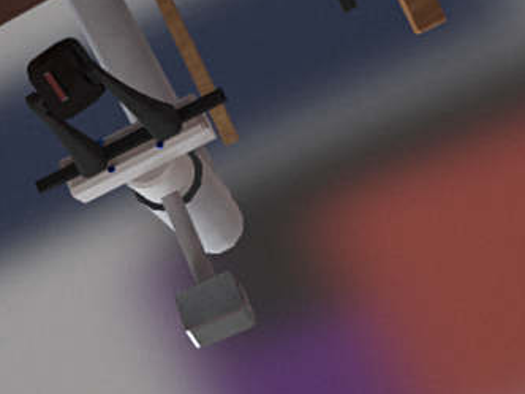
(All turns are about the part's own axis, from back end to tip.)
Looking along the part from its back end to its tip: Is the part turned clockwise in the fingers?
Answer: yes
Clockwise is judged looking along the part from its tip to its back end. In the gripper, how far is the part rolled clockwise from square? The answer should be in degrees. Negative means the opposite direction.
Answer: -7
